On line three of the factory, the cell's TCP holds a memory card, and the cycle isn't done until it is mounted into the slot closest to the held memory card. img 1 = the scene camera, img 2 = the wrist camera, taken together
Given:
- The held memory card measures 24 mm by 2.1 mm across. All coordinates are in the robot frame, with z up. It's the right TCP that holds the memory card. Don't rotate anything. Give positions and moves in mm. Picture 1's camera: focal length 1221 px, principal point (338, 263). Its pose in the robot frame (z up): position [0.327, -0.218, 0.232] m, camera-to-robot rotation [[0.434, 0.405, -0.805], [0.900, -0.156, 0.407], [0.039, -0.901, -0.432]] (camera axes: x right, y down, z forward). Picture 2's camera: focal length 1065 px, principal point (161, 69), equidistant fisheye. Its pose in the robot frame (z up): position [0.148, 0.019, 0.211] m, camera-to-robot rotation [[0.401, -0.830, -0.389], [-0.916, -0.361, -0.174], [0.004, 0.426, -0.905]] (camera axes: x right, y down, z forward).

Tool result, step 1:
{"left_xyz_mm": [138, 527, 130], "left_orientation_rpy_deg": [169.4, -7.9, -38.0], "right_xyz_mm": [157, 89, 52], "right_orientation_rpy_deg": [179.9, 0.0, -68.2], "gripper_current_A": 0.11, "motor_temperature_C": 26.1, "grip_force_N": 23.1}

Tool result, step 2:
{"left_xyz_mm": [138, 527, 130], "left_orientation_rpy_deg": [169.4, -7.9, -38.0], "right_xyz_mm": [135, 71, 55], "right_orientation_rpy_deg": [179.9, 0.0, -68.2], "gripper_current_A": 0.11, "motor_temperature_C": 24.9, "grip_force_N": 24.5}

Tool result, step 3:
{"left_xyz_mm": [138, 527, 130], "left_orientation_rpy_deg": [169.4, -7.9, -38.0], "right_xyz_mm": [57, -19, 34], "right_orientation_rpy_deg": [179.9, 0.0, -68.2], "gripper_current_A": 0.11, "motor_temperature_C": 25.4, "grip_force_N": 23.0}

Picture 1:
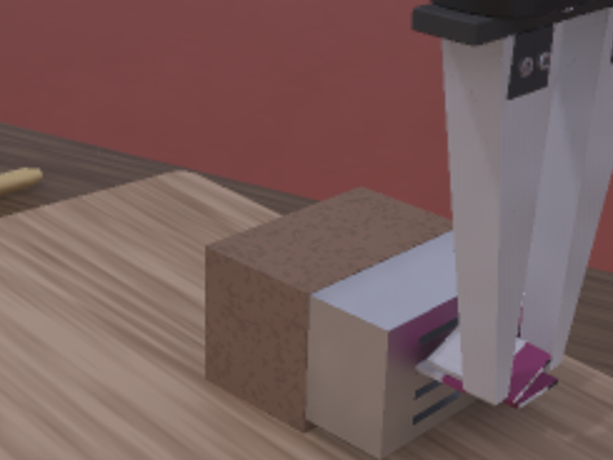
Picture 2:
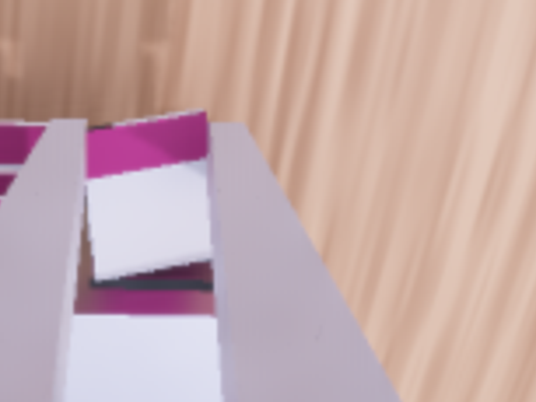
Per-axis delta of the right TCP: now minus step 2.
[-78, -90, -21]

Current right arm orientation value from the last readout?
[179.9, 0.0, -68.2]

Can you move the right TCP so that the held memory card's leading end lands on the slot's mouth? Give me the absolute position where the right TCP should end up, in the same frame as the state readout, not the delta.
[55, -20, 37]
